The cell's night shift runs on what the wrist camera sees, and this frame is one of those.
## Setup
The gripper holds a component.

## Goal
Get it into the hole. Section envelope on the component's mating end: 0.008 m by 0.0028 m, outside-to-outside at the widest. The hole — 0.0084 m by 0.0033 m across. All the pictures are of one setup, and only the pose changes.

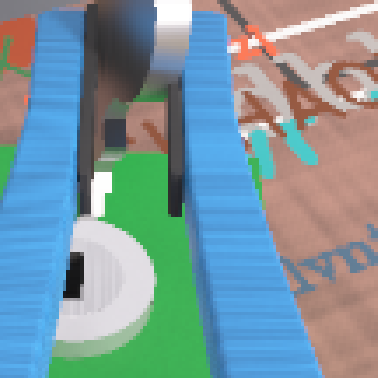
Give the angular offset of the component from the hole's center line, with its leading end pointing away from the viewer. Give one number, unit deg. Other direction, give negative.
0
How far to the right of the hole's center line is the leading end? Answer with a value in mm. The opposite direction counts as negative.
0.9
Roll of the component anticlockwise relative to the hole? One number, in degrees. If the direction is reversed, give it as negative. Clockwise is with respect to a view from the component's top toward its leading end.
17
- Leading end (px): (81, 214)
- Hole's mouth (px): (71, 275)

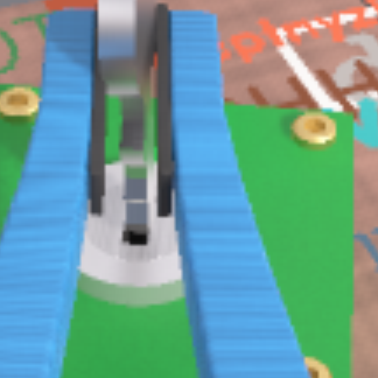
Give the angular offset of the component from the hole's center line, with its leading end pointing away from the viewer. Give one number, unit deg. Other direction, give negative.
-3
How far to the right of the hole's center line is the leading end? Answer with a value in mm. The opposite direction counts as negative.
0.3
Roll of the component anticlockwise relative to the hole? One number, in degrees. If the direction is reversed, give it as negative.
-1
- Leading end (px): (140, 225)
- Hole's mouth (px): (138, 220)

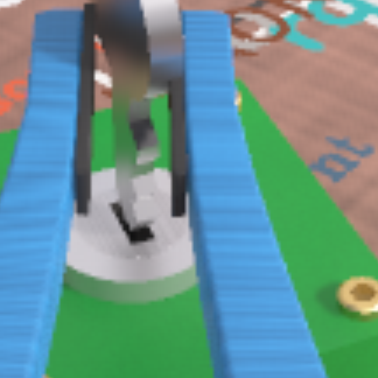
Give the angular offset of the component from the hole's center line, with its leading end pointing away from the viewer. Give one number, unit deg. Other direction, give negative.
4
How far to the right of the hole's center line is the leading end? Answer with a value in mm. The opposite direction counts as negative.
0.8
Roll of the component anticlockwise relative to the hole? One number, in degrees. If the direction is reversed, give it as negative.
2
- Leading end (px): (138, 220)
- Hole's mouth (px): (132, 221)

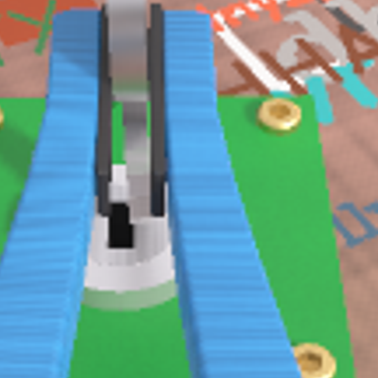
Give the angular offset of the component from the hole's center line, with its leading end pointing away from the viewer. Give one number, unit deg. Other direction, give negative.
0
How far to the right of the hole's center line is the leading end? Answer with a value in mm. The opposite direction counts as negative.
2.6
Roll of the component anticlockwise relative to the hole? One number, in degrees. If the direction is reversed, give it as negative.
0
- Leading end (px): (141, 217)
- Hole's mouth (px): (121, 224)

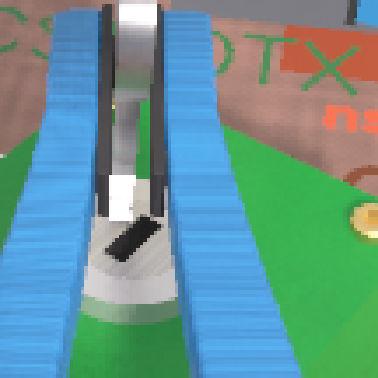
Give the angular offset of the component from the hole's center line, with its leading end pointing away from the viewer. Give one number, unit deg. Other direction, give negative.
0
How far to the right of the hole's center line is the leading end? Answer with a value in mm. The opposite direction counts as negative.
-1.9
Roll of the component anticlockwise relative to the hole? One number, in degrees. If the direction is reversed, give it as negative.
37
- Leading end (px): (118, 219)
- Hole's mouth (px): (133, 238)

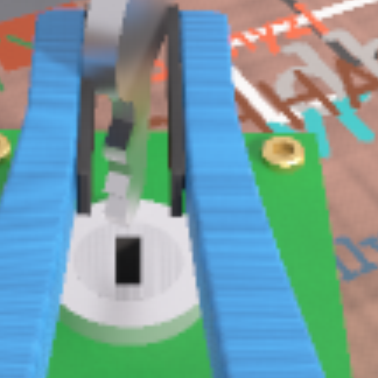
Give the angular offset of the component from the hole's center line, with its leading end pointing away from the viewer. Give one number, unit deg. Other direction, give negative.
0
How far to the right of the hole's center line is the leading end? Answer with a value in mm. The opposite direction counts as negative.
-0.9
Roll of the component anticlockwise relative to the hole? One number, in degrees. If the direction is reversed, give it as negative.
-21
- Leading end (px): (122, 218)
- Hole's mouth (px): (128, 260)

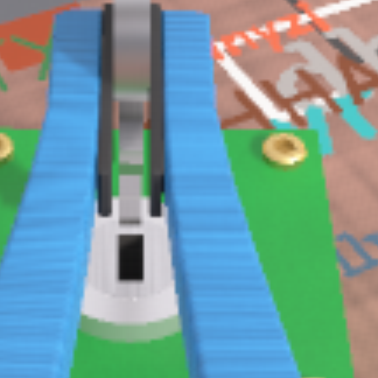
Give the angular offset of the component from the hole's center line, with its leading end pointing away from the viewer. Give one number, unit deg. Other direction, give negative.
0
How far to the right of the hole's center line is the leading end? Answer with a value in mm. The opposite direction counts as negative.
0.0
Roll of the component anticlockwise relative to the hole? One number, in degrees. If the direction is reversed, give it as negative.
0
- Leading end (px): (130, 218)
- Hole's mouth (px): (130, 257)

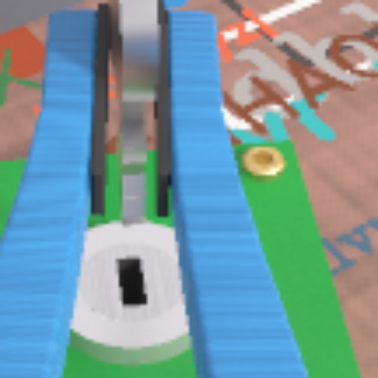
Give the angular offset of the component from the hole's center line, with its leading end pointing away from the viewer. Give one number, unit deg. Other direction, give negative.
0
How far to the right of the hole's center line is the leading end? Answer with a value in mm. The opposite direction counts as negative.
0.0
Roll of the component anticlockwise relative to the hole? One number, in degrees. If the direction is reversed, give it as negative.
0
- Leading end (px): (132, 217)
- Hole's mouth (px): (131, 281)
